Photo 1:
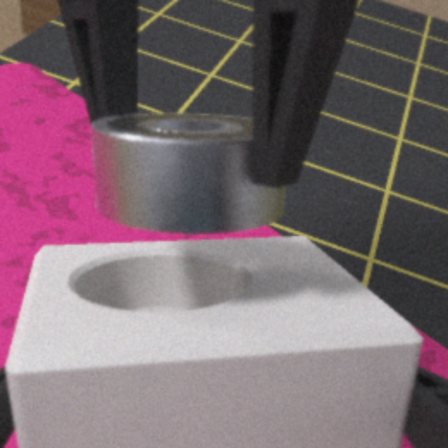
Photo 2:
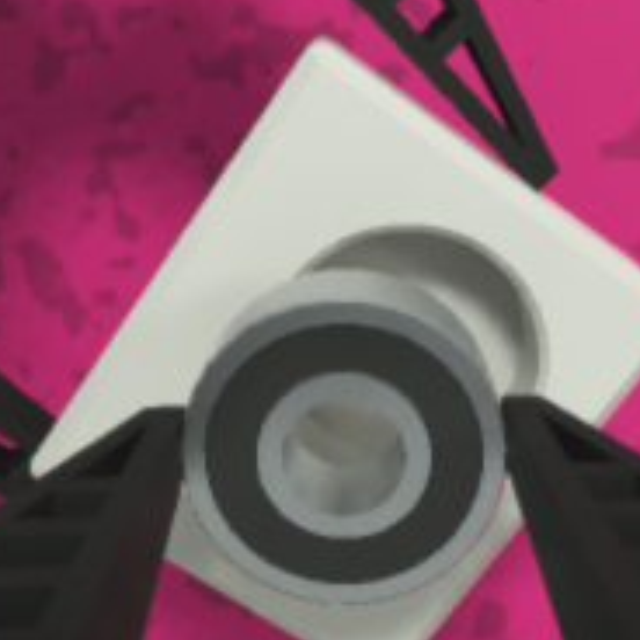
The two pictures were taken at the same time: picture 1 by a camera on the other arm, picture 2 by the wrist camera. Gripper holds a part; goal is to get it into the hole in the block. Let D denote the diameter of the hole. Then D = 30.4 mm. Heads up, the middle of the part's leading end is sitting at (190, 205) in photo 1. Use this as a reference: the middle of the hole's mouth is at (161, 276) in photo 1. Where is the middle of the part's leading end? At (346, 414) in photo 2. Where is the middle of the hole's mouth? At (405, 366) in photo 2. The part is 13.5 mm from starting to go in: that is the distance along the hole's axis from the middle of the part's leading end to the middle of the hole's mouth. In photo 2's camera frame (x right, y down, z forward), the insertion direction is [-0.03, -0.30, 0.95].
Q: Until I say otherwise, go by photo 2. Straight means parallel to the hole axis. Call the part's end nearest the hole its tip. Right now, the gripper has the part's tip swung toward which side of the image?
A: Right

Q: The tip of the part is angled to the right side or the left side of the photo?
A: It is angled to the right side.

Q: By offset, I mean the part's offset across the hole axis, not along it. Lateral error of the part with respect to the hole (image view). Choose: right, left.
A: Left

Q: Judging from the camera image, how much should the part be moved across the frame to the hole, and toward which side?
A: 6.8 mm toward the right

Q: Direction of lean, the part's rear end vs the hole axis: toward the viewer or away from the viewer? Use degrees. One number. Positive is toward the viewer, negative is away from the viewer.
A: +1
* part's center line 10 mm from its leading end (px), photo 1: (191, 140)
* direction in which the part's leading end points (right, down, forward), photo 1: [-0.03, 0.88, 0.48]
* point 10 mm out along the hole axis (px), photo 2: (411, 395)
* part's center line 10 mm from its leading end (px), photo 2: (344, 449)
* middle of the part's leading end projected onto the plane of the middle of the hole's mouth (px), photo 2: (345, 373)
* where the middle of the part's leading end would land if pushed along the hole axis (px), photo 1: (190, 285)

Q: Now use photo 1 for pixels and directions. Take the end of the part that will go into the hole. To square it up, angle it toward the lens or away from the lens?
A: Toward the lens
